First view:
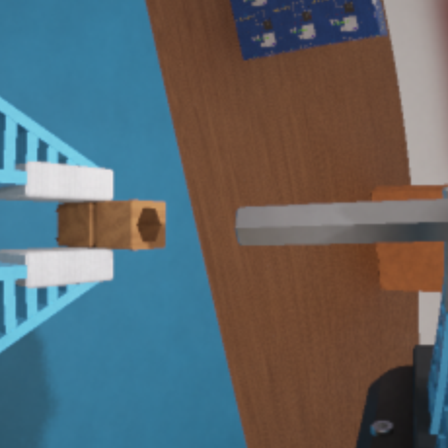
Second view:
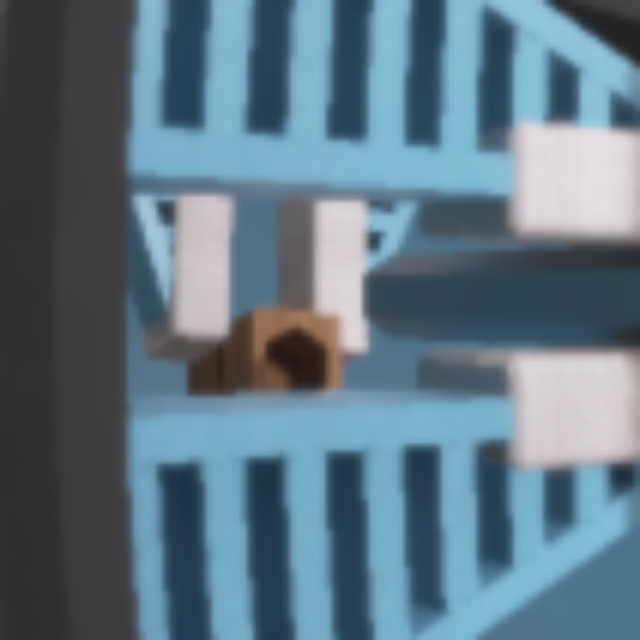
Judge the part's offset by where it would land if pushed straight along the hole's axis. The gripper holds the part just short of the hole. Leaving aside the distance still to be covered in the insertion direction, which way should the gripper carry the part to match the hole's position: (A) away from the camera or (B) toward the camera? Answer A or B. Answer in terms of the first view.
A

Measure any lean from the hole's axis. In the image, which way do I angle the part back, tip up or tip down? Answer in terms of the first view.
Tip up

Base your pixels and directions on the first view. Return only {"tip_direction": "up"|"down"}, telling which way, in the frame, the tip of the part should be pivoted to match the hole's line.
{"tip_direction": "up"}

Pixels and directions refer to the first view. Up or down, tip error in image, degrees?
Down 2.2°

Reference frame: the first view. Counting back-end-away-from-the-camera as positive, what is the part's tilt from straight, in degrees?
9.7 degrees

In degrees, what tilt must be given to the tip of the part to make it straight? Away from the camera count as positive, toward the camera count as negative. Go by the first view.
+9.7°
